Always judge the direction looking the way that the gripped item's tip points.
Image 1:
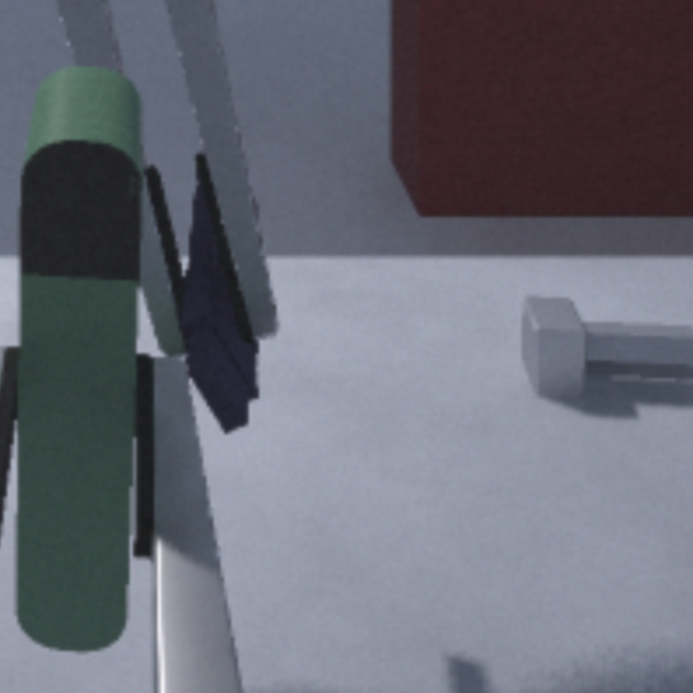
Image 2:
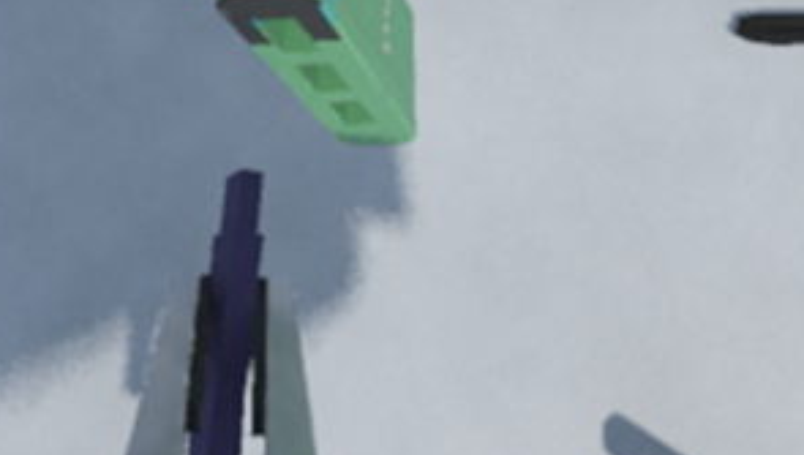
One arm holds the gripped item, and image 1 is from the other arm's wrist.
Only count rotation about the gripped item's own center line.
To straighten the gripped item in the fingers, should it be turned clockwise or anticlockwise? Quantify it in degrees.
Anticlockwise, 14.4 deg
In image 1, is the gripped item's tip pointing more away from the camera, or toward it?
Toward
